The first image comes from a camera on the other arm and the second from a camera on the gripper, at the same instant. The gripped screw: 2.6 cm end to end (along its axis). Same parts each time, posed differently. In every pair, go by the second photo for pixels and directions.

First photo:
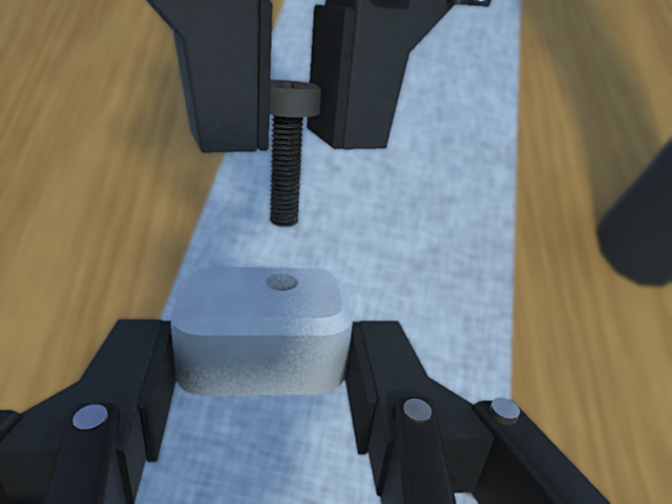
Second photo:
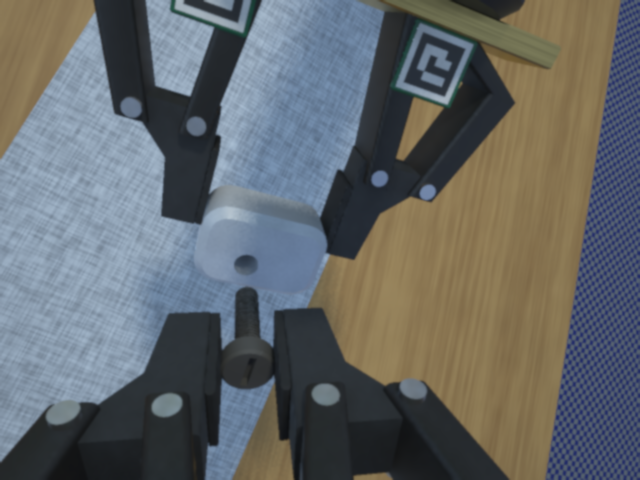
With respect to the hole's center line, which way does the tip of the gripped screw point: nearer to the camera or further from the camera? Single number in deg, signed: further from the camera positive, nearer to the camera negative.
0

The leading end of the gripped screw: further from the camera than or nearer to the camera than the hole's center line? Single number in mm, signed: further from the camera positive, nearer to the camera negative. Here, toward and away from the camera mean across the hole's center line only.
0
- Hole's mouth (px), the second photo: (246, 265)
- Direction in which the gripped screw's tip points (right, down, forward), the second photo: [-0.15, -0.50, 0.85]

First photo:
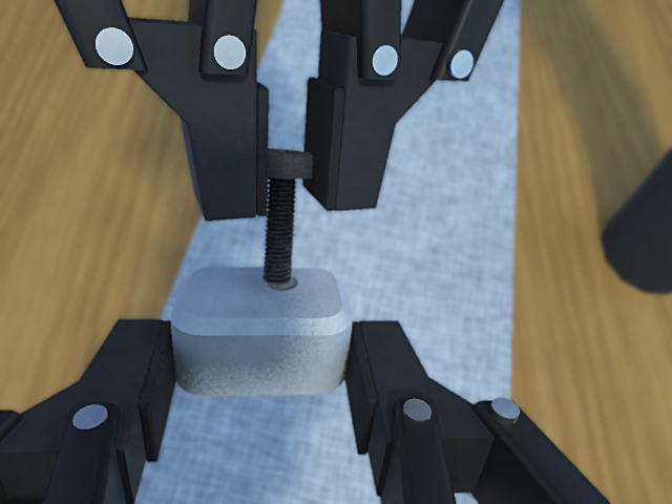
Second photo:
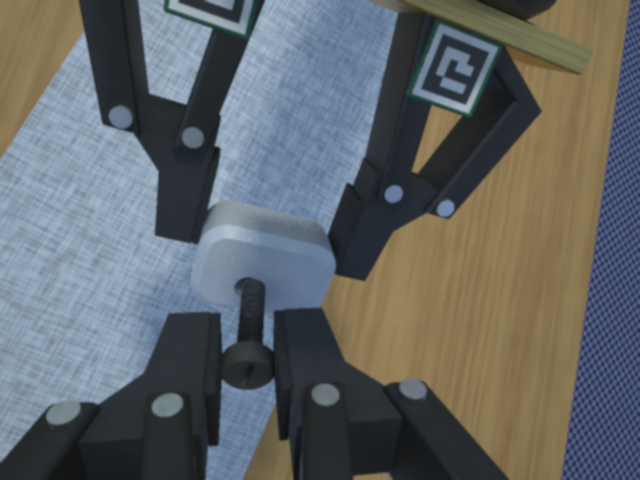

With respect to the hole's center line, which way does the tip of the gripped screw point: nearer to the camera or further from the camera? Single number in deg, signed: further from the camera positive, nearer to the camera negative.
-10

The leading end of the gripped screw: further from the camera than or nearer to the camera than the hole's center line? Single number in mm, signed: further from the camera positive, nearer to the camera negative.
-1
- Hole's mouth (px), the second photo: (247, 288)
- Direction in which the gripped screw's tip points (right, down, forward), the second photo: [-0.06, -0.63, 0.78]
